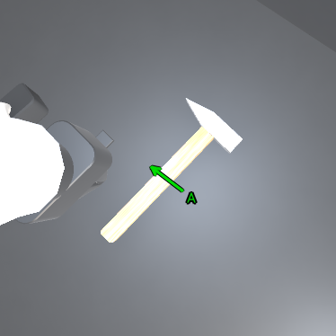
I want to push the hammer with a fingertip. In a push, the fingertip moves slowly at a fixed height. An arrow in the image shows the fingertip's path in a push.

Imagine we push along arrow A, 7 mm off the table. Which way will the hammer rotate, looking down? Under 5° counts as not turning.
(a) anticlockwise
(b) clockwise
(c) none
b
